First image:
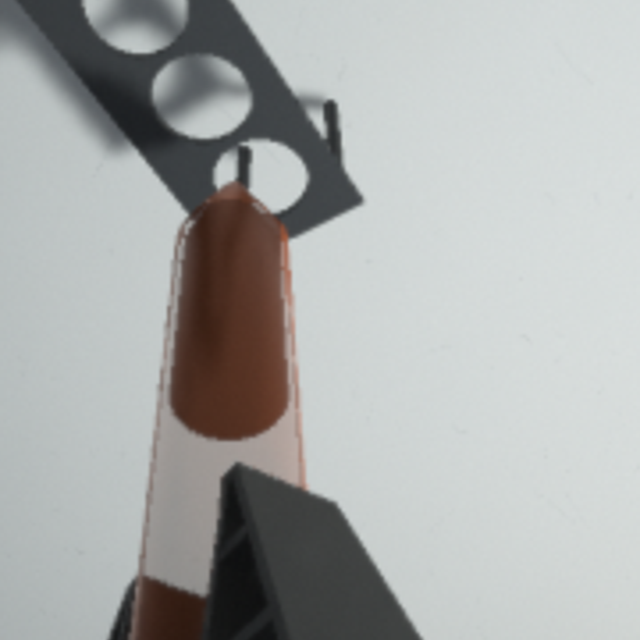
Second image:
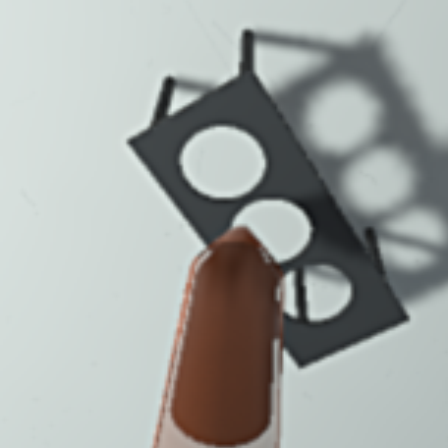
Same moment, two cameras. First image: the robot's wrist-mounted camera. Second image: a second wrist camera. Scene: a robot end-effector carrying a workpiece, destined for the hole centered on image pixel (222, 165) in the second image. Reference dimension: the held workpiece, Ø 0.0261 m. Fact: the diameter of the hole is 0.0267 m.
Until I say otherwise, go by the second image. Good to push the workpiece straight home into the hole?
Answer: No. Tilt the workpiece's rear end 2° right, pivoting on its leading end. Shift the workpiece 0.0069 m left and 0.0106 m towards the camera. Then push it straight in.
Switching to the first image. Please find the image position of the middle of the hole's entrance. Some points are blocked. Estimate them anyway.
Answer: [260, 181]
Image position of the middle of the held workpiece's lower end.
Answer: [233, 192]
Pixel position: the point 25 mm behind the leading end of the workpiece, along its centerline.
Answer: [232, 250]
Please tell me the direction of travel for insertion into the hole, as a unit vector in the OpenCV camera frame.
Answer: [0.00, -0.53, 0.85]
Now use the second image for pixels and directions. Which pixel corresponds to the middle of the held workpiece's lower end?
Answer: [241, 234]
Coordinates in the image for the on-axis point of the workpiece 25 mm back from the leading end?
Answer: [235, 284]
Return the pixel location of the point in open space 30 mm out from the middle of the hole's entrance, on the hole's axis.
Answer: [218, 214]
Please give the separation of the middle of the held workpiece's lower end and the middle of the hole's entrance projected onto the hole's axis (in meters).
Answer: 0.0228
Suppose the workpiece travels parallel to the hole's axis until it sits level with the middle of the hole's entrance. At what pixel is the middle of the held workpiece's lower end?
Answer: [242, 196]
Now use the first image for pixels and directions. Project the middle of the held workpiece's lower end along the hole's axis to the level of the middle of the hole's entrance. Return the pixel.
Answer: [237, 147]
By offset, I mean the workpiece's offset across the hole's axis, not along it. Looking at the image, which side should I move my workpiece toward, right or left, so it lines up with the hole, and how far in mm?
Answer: Right, 7.1 mm
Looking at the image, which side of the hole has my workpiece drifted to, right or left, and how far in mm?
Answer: Left, 7.1 mm
